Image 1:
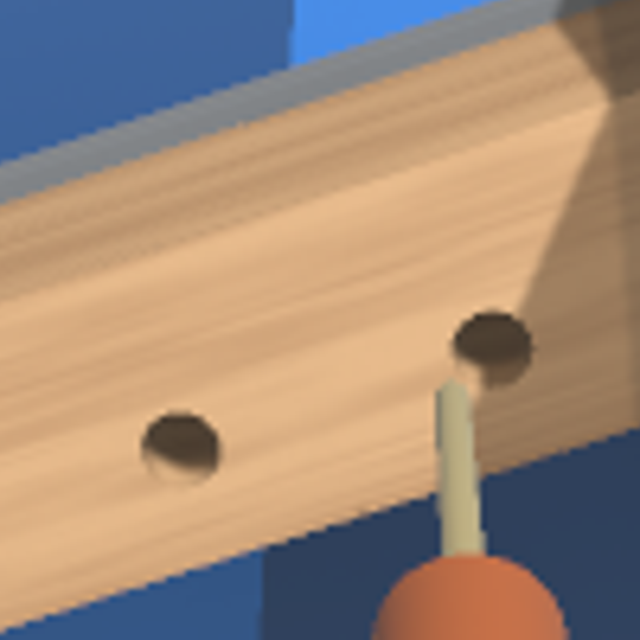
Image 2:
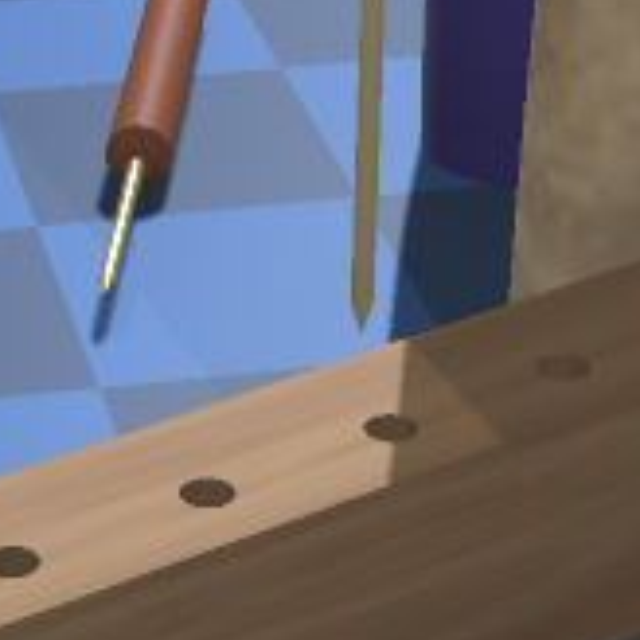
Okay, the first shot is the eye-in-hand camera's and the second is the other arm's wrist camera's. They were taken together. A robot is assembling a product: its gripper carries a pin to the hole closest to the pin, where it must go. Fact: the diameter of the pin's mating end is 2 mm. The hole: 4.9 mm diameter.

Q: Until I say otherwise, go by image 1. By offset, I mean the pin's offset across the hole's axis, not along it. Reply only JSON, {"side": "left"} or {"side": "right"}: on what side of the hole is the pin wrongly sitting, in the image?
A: {"side": "left"}
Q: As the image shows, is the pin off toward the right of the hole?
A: No
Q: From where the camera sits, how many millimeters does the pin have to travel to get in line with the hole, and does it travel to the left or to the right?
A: 2.6 mm, to the right
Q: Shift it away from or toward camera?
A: Away
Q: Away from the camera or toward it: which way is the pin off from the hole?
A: toward
